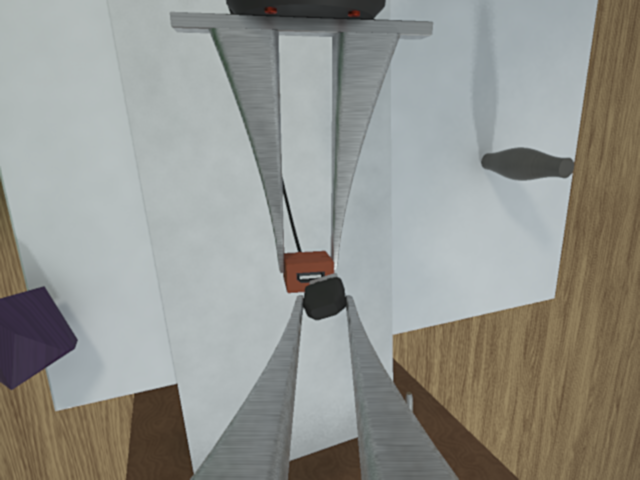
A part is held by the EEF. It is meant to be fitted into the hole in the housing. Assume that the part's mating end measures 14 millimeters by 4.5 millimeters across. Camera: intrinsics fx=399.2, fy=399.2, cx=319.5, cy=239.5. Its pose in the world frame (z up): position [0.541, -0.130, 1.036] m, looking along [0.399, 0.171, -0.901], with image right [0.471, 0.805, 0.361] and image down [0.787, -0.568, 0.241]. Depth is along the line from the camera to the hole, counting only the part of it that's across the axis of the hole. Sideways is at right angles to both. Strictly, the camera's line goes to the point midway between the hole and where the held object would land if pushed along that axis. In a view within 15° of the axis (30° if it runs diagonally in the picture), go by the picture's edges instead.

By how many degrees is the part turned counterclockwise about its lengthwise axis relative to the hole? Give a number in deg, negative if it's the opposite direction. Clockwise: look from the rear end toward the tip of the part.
19

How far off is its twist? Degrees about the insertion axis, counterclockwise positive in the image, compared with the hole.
+19

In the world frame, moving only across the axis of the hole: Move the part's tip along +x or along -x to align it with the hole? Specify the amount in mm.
-x, 0.5 mm

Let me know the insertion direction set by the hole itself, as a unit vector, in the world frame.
[0.14, 0.15, -0.98]

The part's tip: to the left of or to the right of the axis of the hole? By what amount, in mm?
right, 5.6 mm

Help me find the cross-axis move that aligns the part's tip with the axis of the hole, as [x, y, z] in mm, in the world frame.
[-0.5, -5.5, -0.9]

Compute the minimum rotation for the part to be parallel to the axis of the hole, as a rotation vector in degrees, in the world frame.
[-13, -2, -2]

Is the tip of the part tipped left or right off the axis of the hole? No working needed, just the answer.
right

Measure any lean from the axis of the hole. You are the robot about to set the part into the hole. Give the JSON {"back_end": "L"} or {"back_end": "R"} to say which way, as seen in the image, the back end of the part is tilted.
{"back_end": "L"}

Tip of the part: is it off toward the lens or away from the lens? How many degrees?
Toward the lens, 3°

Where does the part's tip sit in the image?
(324, 280)

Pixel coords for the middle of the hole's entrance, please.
(310, 277)

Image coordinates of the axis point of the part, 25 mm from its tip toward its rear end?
(324, 306)

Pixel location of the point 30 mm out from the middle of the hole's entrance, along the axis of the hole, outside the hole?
(320, 297)

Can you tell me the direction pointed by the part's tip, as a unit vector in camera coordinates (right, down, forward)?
[0.01, -0.36, 0.93]

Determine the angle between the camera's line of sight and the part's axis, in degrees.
27 degrees

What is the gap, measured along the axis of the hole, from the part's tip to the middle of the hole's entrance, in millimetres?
13.3 mm

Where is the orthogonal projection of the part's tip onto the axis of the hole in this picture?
(314, 285)

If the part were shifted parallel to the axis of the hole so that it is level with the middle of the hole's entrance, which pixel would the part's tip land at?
(320, 272)
